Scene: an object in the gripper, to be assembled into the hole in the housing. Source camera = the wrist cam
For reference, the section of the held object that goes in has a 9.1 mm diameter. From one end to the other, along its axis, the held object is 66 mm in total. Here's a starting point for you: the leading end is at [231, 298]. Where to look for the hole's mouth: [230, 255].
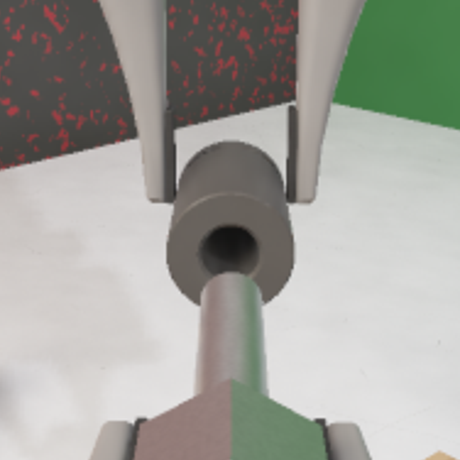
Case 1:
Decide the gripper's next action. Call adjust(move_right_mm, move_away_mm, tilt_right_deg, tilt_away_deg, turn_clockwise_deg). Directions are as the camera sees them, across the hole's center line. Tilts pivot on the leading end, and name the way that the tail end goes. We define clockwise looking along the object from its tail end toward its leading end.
adjust(-0.2, -0.1, 0, 0, 0)
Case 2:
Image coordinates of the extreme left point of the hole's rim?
[201, 254]
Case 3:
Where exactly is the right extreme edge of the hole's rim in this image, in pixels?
[259, 255]
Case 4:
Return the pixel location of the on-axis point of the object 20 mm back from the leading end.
[231, 354]
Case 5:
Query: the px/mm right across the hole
6.1
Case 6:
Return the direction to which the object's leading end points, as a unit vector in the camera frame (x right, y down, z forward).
[0.00, -0.35, 0.94]
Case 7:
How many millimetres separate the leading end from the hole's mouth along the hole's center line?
19.3 mm
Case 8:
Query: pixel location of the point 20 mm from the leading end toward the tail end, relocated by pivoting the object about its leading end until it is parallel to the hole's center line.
[231, 354]
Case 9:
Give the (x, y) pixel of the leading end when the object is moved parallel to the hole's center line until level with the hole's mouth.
[231, 255]
